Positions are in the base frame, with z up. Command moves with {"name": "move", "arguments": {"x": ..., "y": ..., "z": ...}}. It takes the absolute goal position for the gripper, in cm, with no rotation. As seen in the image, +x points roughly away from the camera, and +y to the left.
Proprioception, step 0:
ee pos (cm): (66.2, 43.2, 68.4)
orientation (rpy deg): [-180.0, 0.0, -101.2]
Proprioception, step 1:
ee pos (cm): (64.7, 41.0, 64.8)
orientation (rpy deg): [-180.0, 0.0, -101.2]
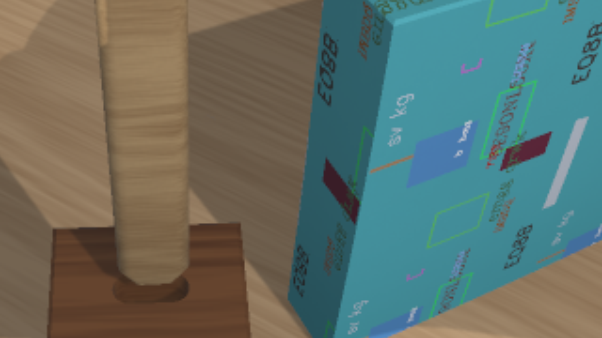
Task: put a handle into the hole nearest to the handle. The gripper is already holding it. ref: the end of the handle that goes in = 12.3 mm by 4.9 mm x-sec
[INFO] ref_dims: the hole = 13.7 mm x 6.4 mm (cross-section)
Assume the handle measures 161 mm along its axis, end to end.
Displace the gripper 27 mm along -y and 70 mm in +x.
{"name": "move", "arguments": {"x": 71.7, "y": 38.3, "z": 64.8}}
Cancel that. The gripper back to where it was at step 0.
{"name": "move", "arguments": {"x": 66.2, "y": 43.2, "z": 68.4}}
